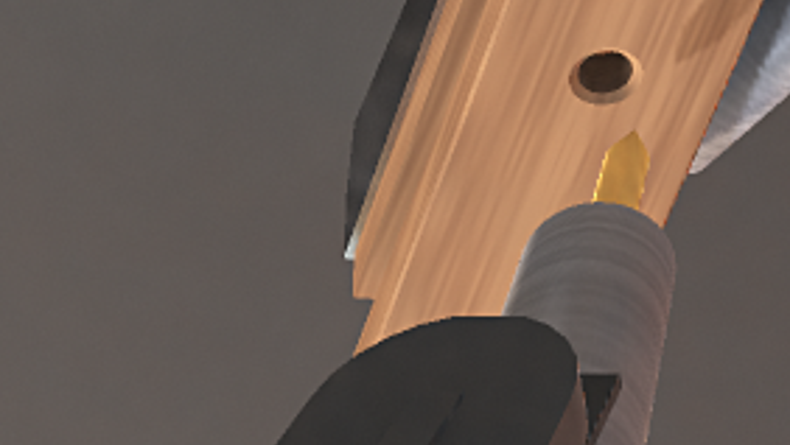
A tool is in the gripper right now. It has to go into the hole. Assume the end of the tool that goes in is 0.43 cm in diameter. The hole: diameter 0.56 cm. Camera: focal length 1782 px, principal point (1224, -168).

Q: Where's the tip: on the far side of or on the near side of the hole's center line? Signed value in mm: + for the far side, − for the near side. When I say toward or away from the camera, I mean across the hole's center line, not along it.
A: 1.7

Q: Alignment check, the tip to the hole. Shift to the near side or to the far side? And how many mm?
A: near side, 1.7 mm

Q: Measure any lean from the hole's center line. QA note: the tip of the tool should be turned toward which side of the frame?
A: Left

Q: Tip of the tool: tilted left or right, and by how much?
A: Right by 9°

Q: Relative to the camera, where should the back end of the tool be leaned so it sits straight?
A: Away from the camera

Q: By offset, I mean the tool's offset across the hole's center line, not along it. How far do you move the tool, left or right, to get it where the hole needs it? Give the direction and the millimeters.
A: 1.9 mm left

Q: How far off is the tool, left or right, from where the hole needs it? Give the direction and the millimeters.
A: 1.9 mm right

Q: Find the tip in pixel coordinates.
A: (634, 133)

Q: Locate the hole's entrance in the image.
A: (606, 77)

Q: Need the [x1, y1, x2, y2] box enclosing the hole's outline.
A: [578, 55, 633, 98]

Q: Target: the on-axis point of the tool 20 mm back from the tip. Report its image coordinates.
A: (610, 223)

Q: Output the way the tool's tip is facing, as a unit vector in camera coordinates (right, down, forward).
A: [-0.20, -0.26, 0.94]

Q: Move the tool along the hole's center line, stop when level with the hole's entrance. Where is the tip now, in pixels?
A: (627, 86)

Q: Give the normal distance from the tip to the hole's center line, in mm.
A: 2.6 mm
